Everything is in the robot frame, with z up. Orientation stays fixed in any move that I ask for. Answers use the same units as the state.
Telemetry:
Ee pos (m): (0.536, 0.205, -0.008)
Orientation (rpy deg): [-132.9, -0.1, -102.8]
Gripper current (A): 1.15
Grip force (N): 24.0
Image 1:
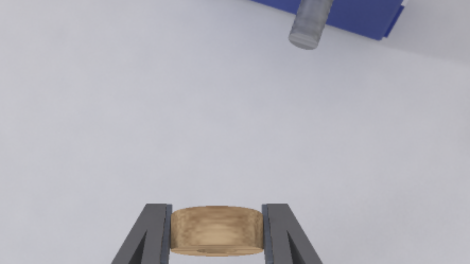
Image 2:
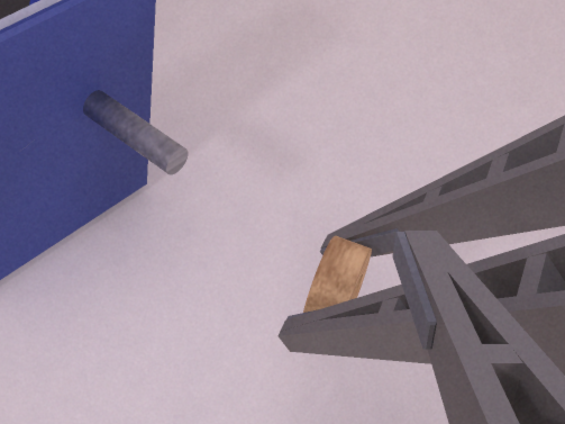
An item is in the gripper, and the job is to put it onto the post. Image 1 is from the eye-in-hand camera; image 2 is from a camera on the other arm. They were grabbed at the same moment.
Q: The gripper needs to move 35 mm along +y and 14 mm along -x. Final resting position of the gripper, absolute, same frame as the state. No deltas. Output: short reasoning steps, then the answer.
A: Now at (0.536, 0.205, -0.008)
Move by (-0.014, 0.035, 0.000)
x: 0.536 - 0.014 = 0.522
y: 0.205 + 0.035 = 0.240
z: -0.008 + 0.000 = -0.008
So: (0.522, 0.240, -0.008)
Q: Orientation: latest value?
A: [-132.9, -0.1, -102.8]
